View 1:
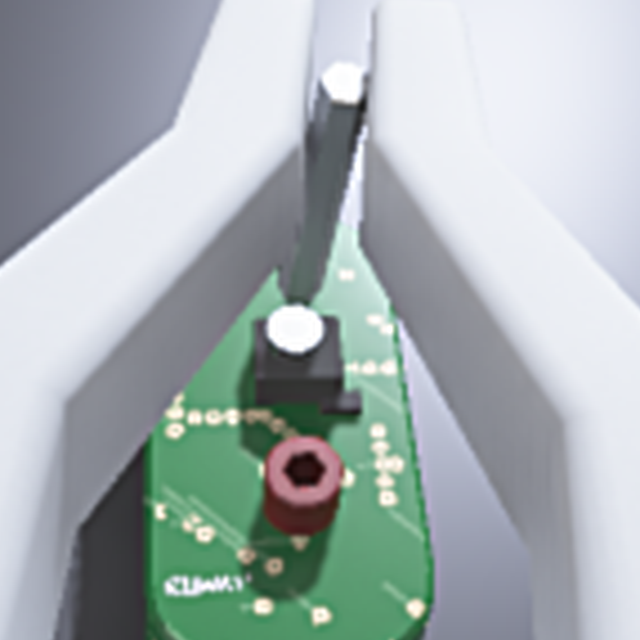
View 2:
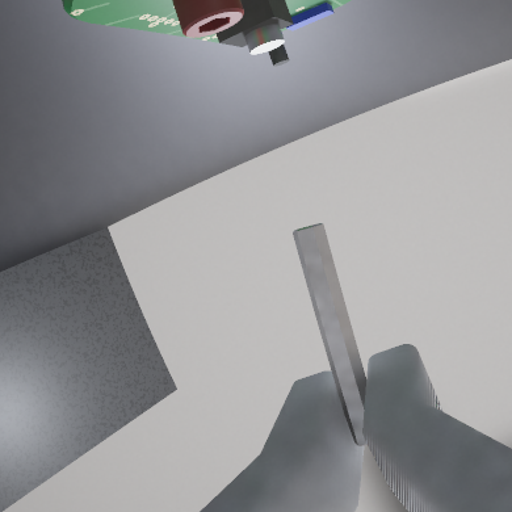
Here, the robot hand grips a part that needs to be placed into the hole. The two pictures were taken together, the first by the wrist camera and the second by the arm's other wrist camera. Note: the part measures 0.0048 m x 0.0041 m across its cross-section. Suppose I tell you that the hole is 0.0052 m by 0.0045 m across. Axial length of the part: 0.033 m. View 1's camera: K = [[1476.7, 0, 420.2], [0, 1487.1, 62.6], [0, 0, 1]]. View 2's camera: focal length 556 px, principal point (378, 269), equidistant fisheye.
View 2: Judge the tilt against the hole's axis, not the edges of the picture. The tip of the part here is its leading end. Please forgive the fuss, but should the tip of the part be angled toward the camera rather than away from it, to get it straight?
Yes
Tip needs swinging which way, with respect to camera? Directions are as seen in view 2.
Toward the camera.
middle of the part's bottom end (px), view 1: (298, 287)
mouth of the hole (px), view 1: (304, 469)
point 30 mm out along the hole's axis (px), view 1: (324, 308)
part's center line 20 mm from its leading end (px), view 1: (325, 173)
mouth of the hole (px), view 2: (214, 24)
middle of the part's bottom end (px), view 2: (307, 226)
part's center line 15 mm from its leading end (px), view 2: (335, 326)
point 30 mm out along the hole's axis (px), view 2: (282, 216)
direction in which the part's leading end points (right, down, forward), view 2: [-0.26, -0.96, -0.09]
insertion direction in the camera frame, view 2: [-0.33, -0.92, -0.21]
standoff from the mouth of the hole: 33 mm
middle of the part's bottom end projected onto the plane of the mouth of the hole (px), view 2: (232, 17)
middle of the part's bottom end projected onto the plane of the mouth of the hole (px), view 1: (280, 466)
